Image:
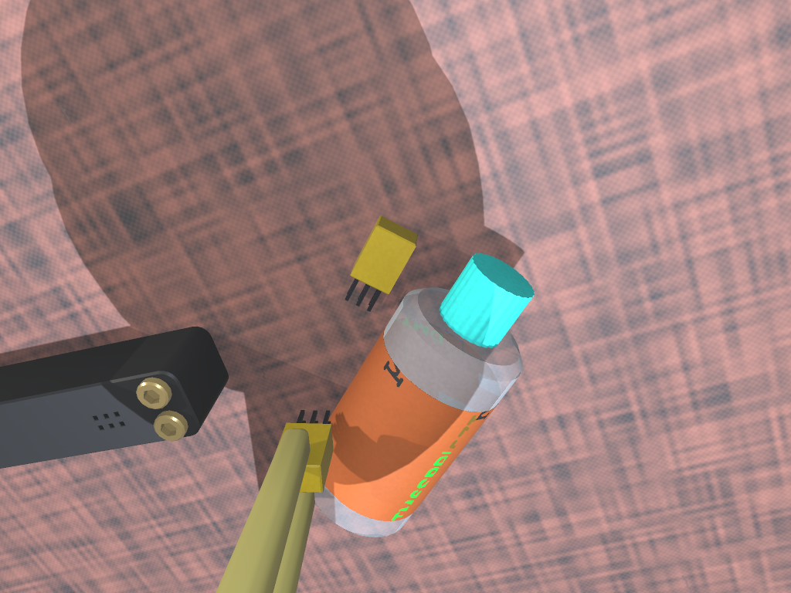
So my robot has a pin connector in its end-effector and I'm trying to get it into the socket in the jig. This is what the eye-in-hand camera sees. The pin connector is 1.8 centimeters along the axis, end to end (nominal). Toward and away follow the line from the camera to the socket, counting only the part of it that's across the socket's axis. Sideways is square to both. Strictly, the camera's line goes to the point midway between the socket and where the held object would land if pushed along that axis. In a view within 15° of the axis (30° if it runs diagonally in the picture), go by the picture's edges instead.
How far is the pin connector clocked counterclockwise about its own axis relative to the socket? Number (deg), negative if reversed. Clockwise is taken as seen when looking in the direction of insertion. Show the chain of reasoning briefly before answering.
Across its tip, its midline runs from (301, 416) to (330, 417)
Matched to the socket, that would run from (302, 419) to (329, 414)
So it's rolled about 14° clockwise
Final answer: -14
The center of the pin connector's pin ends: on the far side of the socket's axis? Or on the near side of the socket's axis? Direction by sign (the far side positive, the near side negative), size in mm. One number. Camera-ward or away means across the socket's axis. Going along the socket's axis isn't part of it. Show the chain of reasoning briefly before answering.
Tip at (316, 417), socket at (108, 421)
Gap along the axis ≈ 0.3 mm
Pushed straight in, it lands at (316, 416)
Its miss has a component of 99.1 px to the near side
Scale that way ≈ 3.77 px/mm
Offset = 99.1 / 3.77 = 26.3 mm
Final answer: -26.3
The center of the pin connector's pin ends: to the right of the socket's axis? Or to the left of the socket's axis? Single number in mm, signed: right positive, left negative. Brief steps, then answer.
Tip at (316, 417), socket at (108, 421)
Gap along the axis ≈ 0.3 mm
Pushed straight in, it lands at (316, 416)
Its miss has a component of 177.9 px right
Scale that way ≈ 4.96 px/mm
Offset = 177.9 / 4.96 = 35.9 mm
Final answer: 35.9
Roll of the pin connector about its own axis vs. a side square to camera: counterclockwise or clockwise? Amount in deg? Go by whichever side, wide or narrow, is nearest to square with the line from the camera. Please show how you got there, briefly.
Across its tip, its midline runs from (301, 416) to (330, 417)
Square to the camera, that would run from (301, 413) to (330, 421)
So it's rolled about 18° counterclockwise
Final answer: Counterclockwise, 18°
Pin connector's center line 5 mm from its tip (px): (311, 432)
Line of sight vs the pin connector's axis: 37°
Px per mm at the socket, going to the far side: 3.5
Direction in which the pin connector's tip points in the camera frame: [0.07, -0.42, 0.90]
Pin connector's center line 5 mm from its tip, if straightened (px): (310, 433)
